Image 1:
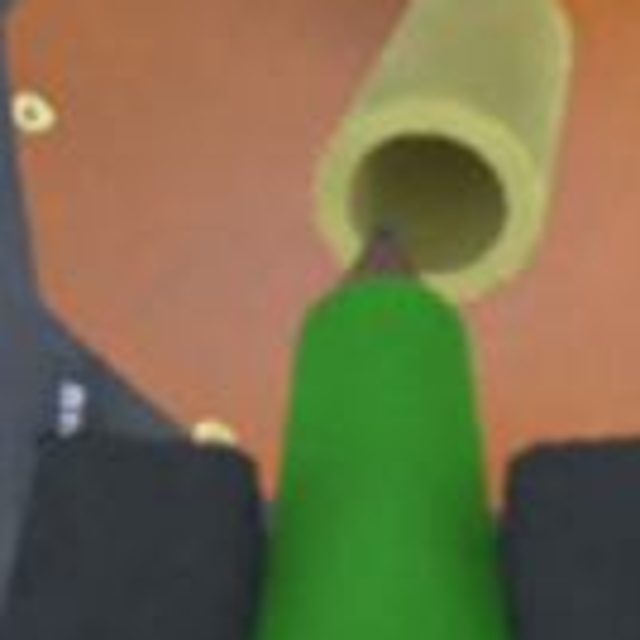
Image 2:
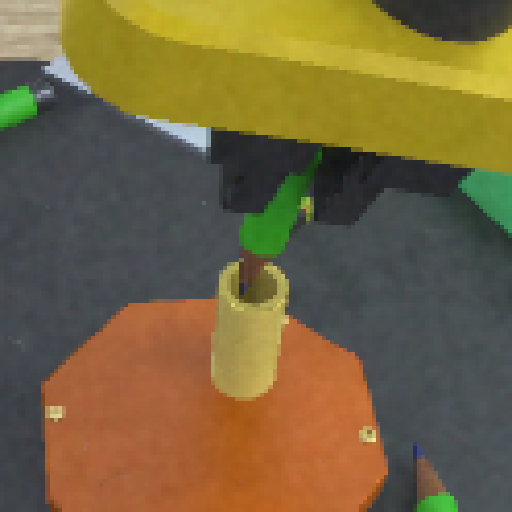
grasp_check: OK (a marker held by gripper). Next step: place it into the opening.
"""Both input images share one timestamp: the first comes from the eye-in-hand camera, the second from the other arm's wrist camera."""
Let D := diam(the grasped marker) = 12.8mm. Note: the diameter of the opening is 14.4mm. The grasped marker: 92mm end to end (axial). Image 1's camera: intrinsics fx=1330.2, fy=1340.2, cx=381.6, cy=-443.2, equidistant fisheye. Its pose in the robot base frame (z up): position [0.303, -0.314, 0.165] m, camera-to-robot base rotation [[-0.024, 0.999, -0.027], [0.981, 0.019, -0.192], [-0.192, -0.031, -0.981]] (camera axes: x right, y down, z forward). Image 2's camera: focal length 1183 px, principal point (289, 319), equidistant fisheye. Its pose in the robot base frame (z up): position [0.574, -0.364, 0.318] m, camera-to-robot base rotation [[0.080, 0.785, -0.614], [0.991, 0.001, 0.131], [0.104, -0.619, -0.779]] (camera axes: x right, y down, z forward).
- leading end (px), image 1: (382, 232)
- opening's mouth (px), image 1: (426, 205)
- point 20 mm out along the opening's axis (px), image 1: (382, 316)
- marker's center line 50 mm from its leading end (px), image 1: (382, 583)
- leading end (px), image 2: (240, 292)
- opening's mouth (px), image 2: (253, 285)
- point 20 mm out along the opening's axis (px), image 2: (259, 239)
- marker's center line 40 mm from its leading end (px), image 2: (280, 192)
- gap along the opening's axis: 0.3 mm
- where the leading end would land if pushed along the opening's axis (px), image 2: (240, 293)
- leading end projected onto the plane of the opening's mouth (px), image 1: (382, 230)

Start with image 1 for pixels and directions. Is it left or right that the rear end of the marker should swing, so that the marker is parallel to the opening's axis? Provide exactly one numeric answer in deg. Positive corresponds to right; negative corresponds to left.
-10

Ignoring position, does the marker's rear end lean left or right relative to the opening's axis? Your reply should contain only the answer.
right

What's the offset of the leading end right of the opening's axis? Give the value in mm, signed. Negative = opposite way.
-2.7

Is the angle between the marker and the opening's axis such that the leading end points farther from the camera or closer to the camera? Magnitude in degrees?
farther, 6°

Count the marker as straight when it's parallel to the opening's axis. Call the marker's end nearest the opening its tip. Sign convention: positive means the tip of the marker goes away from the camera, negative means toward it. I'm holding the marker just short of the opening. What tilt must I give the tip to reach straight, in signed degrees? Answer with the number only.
-6

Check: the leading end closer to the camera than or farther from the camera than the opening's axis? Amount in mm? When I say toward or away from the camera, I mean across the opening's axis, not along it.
farther, 4.1 mm

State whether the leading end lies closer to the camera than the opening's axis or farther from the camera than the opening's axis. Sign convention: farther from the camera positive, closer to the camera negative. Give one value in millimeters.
4.1
